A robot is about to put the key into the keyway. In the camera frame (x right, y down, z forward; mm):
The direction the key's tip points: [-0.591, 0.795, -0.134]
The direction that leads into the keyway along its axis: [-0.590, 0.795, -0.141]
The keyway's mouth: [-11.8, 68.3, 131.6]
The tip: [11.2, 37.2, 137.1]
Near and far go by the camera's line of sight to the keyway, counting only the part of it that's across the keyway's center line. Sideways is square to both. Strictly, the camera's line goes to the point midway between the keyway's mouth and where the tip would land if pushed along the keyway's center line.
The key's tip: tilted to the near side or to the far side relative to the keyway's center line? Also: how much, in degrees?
0°
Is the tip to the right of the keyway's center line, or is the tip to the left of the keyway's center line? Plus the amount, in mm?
left, 0.1 mm
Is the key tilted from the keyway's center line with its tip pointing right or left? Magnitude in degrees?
0°
